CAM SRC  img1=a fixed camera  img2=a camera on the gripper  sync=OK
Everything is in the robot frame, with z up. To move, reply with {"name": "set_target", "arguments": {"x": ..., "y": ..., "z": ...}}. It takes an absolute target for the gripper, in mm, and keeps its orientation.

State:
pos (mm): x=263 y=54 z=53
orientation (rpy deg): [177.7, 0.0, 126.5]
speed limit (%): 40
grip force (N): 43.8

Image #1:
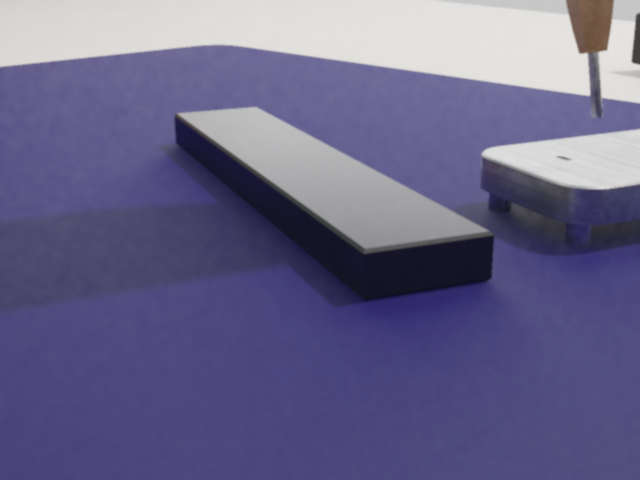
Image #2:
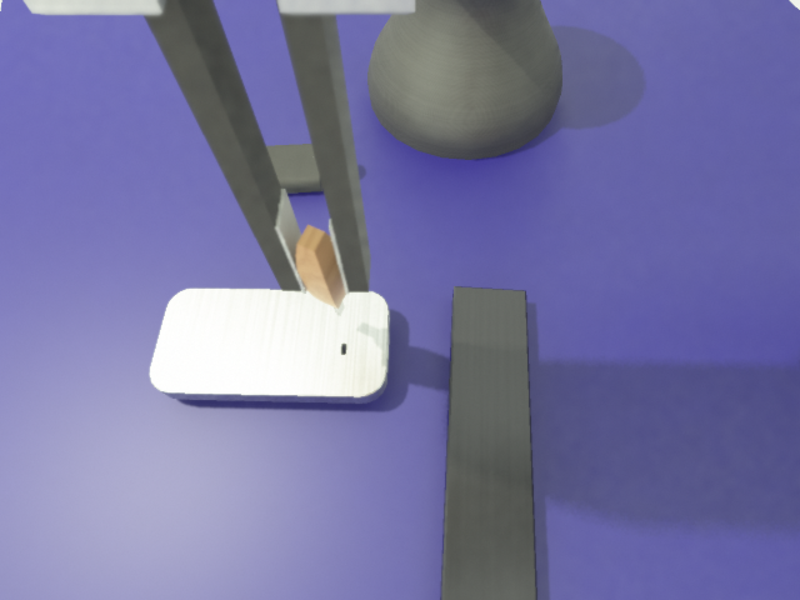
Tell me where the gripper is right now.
x=263 y=54 z=53
